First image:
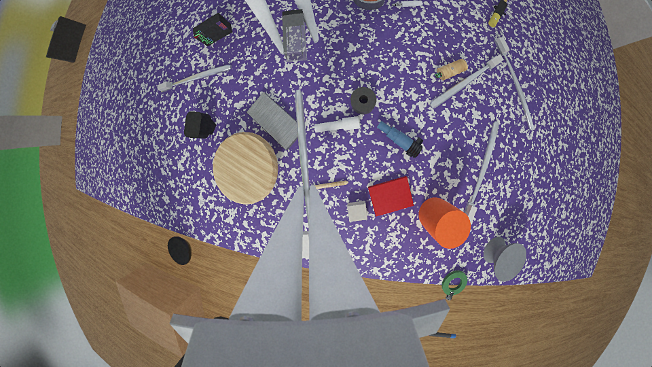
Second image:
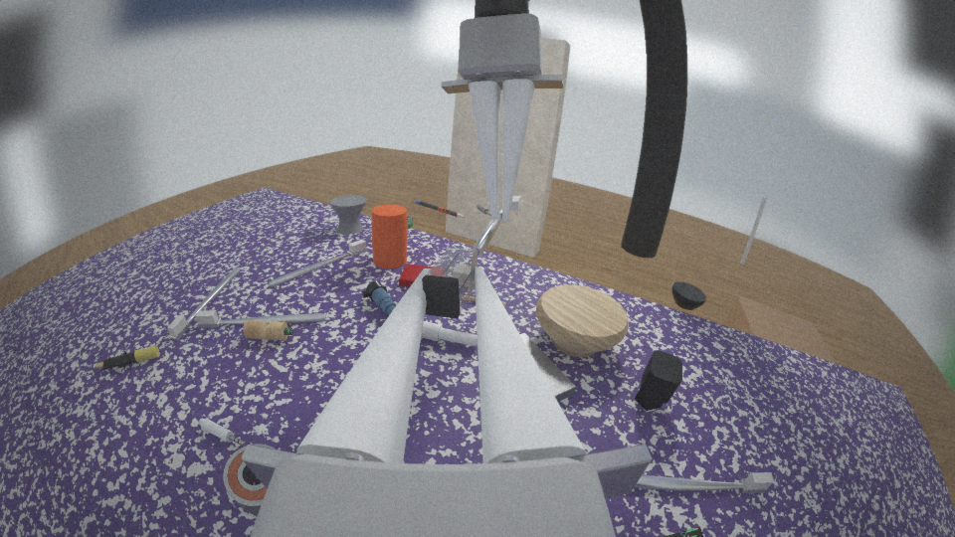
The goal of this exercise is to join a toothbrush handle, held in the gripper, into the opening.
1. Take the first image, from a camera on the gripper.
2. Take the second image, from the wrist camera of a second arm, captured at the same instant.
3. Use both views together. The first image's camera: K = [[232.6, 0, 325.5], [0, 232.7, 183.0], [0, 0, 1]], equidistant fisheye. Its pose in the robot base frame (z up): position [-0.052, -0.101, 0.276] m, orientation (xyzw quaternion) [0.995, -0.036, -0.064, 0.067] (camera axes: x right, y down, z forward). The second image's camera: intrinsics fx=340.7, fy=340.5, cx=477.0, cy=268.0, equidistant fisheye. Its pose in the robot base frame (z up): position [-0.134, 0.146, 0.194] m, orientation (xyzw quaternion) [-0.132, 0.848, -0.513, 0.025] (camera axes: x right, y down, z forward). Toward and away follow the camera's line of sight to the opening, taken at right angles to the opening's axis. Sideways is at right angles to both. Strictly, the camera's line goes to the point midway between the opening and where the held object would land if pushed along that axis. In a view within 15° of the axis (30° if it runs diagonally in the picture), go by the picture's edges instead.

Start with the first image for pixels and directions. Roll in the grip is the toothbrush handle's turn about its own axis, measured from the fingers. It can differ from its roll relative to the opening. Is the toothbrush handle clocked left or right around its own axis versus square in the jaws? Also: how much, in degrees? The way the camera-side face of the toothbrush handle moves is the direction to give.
0.0°

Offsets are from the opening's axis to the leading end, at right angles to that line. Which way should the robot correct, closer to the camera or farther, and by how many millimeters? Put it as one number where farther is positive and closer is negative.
-4.6 mm

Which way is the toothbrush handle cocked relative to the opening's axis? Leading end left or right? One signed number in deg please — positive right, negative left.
0.0

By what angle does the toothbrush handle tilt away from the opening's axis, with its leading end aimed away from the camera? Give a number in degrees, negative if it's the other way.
0.0

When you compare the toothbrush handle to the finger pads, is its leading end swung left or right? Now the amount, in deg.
Left, 0.1°

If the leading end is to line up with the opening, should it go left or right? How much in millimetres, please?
Left, 0.2 mm
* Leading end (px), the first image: (298, 90)
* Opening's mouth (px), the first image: (295, 56)
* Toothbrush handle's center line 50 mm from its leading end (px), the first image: (303, 152)
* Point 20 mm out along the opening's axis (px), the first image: (297, 79)
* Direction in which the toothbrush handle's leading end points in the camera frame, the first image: [-0.08, -0.99, -0.14]
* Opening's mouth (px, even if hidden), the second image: (463, 263)
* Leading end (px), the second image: (476, 252)
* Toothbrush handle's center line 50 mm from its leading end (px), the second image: (492, 227)
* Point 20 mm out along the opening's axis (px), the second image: (472, 250)
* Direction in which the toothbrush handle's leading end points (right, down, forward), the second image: [-0.25, 0.43, -0.87]
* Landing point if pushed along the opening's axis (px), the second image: (464, 270)
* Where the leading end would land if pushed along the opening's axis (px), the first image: (296, 59)
